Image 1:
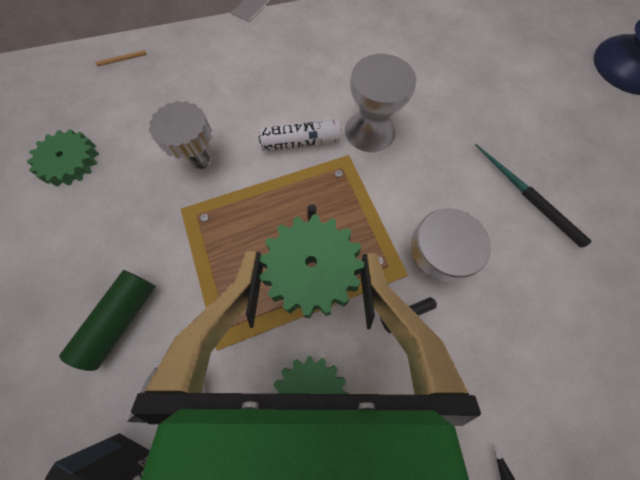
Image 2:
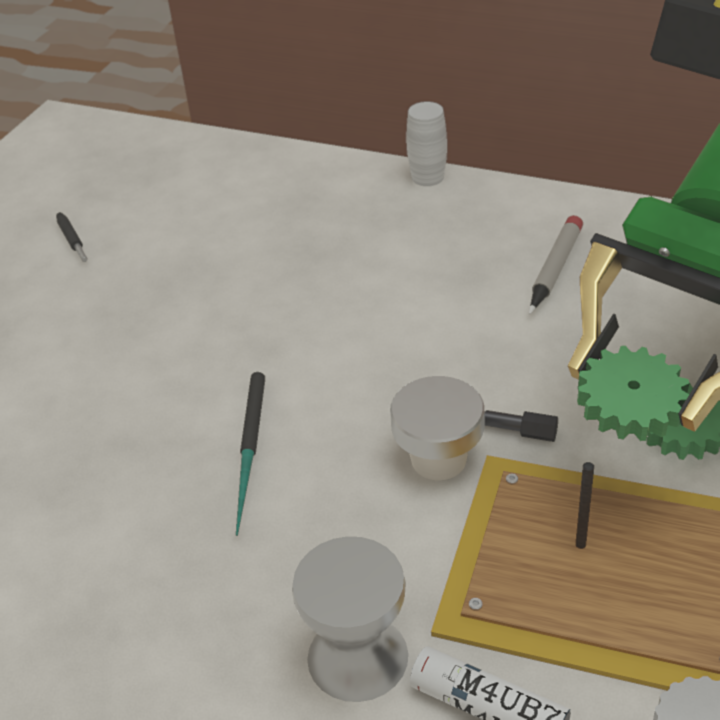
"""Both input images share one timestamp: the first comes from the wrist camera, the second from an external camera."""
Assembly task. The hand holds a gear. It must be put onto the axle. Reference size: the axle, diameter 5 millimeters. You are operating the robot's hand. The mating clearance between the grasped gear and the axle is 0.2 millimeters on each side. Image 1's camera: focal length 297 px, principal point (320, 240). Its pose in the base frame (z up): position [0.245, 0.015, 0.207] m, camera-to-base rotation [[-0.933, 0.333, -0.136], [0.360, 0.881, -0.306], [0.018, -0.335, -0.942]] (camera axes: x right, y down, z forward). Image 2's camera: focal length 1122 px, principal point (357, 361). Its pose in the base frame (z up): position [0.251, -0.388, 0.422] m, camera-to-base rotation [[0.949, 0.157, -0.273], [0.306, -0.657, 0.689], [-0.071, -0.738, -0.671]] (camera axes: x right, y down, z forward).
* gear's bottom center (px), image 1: (312, 267)
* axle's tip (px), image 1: (311, 207)
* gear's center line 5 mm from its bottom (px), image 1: (311, 264)
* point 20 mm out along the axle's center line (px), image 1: (311, 190)
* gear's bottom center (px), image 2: (631, 399)
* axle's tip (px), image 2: (588, 465)
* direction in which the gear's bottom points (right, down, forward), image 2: [0.07, 0.68, 0.73]
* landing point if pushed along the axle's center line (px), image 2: (629, 414)
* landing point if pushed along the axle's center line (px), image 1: (312, 272)
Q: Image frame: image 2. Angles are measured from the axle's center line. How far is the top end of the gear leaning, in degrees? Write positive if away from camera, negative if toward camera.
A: -4°
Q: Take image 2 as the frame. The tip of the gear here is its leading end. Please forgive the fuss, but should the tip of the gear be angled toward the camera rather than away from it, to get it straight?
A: Yes
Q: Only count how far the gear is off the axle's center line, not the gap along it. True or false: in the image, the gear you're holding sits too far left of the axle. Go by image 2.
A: False
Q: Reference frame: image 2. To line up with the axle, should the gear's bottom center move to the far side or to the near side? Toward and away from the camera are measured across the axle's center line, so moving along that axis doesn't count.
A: near side
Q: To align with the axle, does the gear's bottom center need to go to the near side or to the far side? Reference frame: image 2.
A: near side
